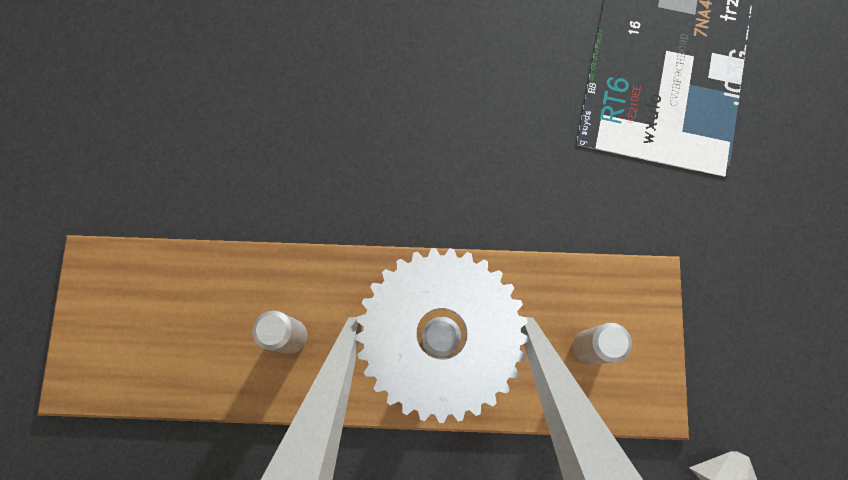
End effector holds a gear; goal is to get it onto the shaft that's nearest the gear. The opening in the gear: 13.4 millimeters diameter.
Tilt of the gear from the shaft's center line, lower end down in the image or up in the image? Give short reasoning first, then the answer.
Lower end at [441, 333]
10 mm back along its center line: [442, 333]
If it were straight, that would be at [442, 330]
The difference has a component of 2.8 px down in the image
At about 3.91 px/mm, that's 2.8 / 3.91 = 0.7 mm
Its top leans asin(0.7 / 10) = 4° that way, so its lower end points up in the image
Answer: Up
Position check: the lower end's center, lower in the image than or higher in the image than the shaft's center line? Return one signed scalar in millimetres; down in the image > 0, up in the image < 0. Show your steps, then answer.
Lower end at [441, 333], shaft at [441, 336]
Gap along the axis ≈ 7.7 mm
Pushed straight on, it lands at [440, 335]
Its miss has a component of 0.3 px up in the image
Scale that way ≈ 3.54 px/mm
Offset = 0.3 / 3.54 = 0.1 mm
Answer: -0.1
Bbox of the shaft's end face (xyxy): [426, 321, 456, 351]
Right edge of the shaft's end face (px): [456, 336]
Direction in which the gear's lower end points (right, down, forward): [0.00, 0.15, 0.99]
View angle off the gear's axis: 2°
